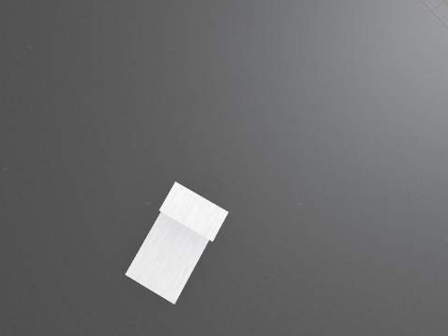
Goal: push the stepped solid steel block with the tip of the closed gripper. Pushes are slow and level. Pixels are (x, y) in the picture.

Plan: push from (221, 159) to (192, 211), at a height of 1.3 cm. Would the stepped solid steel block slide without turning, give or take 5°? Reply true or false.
true
